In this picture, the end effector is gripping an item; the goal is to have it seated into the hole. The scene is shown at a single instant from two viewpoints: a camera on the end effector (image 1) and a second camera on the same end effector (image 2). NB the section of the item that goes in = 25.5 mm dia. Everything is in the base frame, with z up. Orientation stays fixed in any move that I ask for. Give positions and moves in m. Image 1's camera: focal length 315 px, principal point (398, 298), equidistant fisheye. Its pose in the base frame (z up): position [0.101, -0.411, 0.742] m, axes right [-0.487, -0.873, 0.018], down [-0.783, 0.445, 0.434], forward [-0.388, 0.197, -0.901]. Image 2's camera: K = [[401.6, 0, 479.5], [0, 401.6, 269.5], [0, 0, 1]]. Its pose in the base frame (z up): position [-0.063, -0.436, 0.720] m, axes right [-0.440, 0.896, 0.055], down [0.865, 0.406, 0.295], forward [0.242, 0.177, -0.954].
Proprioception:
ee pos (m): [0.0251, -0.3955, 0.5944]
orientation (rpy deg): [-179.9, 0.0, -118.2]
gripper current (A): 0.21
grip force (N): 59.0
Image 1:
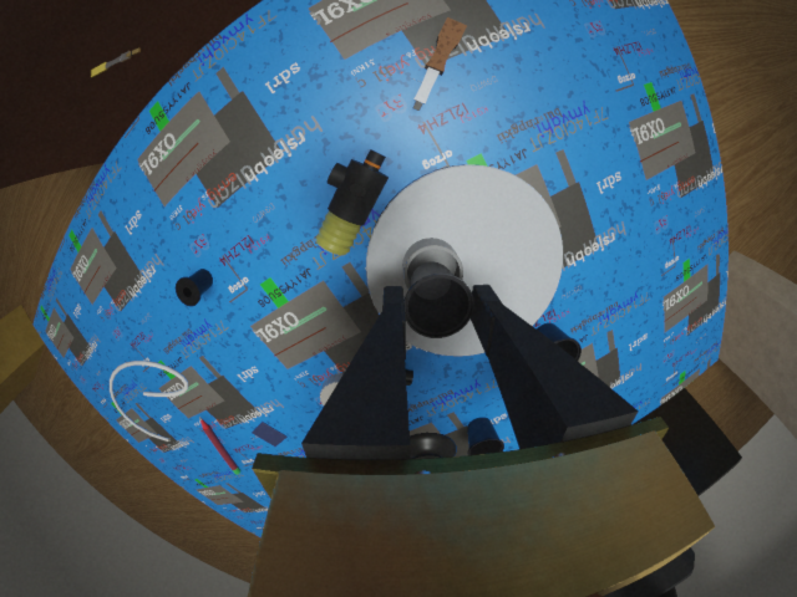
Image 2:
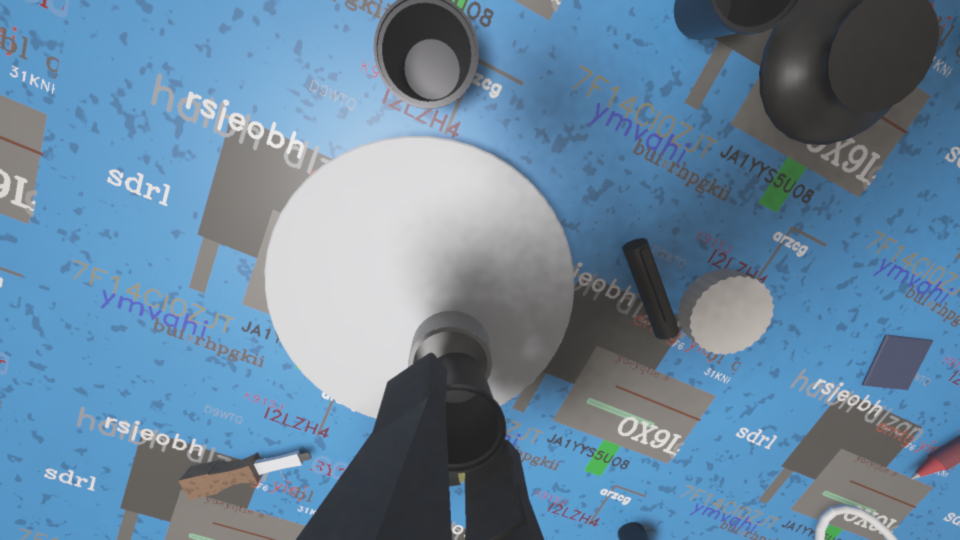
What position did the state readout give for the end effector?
[0.0251, -0.3955, 0.5944]

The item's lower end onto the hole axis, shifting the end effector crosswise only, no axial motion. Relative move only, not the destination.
[-0.0002, -0.0027, 0.0000]
